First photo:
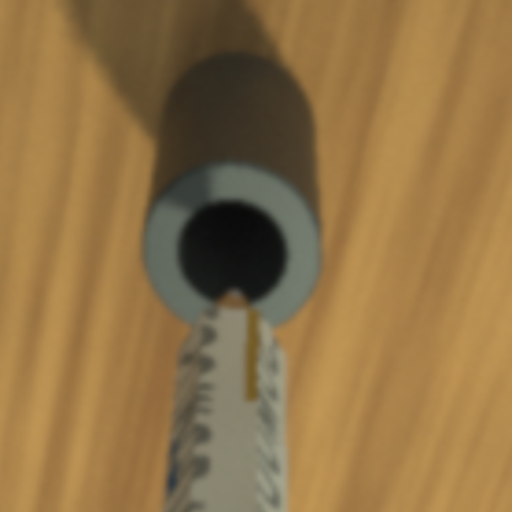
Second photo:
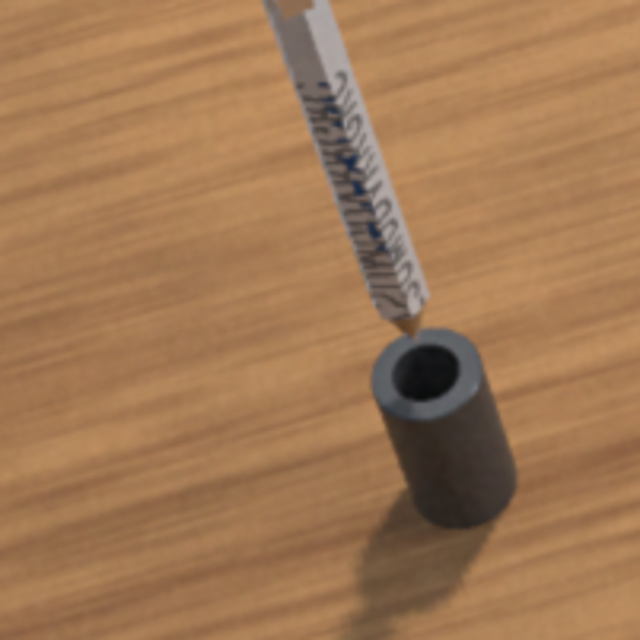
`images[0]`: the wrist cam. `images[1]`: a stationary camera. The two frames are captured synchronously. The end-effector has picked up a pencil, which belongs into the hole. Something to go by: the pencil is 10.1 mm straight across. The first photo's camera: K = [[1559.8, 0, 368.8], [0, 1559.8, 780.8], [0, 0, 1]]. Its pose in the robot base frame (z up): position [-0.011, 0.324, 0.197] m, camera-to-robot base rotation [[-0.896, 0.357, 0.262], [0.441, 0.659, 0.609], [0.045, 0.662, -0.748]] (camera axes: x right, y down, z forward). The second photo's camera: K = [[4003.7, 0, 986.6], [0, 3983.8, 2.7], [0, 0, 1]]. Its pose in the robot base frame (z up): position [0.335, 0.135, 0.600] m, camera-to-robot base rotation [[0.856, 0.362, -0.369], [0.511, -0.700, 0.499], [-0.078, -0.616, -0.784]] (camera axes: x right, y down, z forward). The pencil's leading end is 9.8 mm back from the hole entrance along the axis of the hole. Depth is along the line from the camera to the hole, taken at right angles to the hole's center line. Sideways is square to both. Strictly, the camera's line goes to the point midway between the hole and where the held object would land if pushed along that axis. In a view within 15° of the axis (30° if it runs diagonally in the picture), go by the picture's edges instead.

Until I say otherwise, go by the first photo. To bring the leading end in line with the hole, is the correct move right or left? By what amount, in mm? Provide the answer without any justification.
left, 0.4 mm
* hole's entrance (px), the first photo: (232, 254)
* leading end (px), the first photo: (234, 295)
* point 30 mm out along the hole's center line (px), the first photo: (225, 388)
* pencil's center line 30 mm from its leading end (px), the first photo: (228, 443)
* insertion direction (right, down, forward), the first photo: [-0.04, -0.66, 0.75]
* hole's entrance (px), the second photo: (426, 372)
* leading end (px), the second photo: (415, 339)
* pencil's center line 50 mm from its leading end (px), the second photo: (353, 166)
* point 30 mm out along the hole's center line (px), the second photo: (391, 273)
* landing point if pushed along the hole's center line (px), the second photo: (426, 370)
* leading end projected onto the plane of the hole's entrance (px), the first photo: (235, 255)
